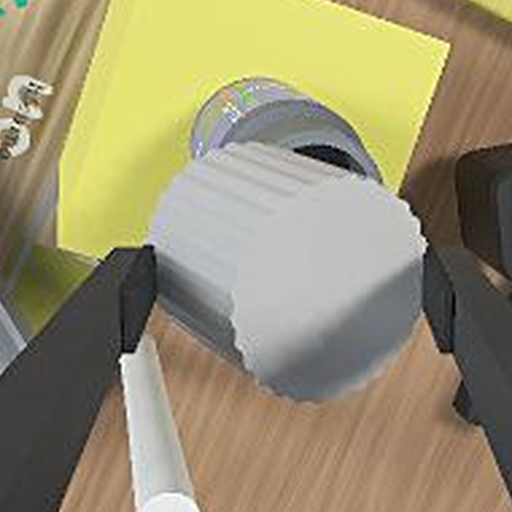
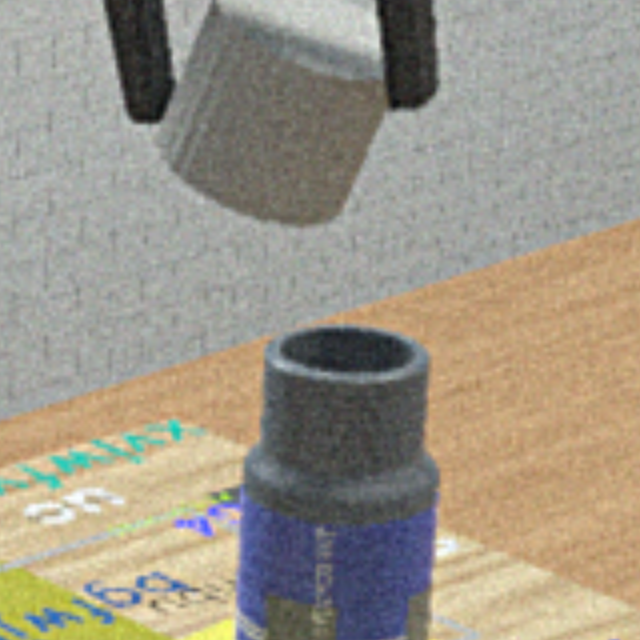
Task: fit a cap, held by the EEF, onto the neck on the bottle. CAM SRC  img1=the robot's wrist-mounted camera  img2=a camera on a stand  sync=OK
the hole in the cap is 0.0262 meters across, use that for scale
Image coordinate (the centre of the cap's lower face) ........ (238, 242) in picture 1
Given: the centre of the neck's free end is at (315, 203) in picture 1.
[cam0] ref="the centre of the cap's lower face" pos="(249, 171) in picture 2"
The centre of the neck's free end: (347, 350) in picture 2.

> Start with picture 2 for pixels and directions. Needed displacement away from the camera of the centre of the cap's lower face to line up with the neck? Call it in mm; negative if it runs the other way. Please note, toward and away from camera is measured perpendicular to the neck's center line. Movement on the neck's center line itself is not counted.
-6.1
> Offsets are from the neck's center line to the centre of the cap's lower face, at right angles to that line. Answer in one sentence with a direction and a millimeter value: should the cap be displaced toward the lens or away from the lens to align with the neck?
It should be displaced 6.1 mm toward the lens.
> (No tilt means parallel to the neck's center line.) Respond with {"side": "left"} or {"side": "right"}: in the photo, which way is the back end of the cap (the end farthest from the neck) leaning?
{"side": "right"}
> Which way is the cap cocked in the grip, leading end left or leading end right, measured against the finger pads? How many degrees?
31° left
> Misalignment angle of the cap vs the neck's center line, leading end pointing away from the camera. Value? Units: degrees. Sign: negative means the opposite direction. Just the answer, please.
8
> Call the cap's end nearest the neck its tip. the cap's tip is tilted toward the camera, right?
no
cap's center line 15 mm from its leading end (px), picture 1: (293, 270)
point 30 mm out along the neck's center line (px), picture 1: (360, 249)
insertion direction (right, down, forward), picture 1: [-0.19, -0.20, 0.96]
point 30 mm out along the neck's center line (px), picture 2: (358, 158)
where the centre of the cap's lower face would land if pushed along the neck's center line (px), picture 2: (242, 332)
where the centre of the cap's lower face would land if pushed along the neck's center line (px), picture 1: (216, 204)
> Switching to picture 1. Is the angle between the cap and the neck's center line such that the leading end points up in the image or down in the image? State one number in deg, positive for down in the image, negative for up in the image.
-1
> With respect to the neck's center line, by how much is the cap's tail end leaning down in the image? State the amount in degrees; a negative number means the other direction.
1
